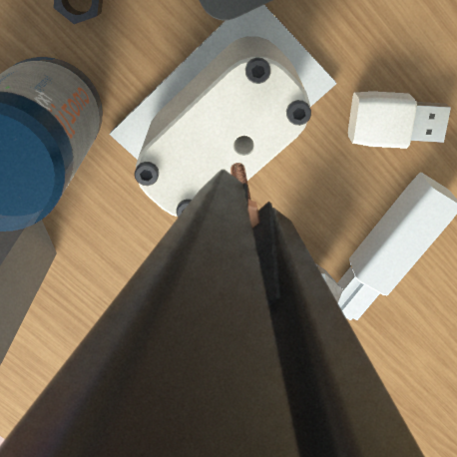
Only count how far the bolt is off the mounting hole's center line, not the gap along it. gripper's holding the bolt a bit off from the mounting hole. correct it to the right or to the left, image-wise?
to the right

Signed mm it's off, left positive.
2.1 mm

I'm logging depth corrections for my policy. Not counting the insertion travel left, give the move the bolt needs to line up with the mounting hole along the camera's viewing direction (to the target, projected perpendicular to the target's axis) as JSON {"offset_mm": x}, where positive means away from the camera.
{"offset_mm": -2.3}
